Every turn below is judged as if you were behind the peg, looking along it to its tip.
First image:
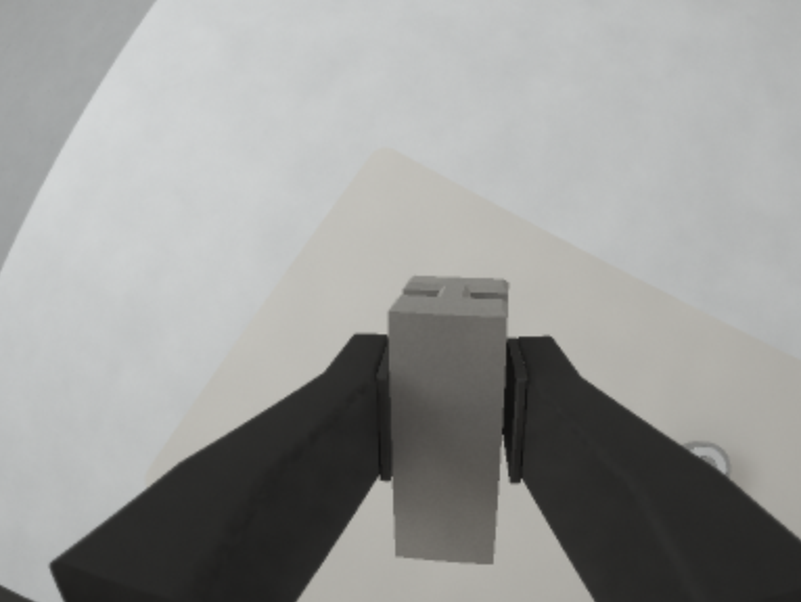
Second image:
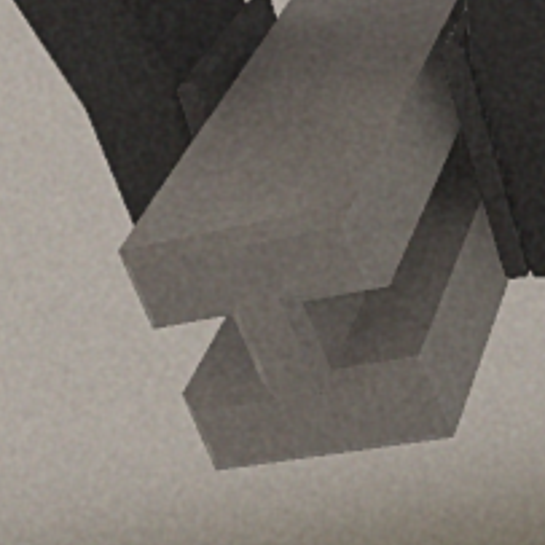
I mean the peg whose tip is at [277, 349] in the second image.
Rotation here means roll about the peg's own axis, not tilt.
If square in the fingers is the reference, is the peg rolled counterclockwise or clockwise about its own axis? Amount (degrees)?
6° clockwise
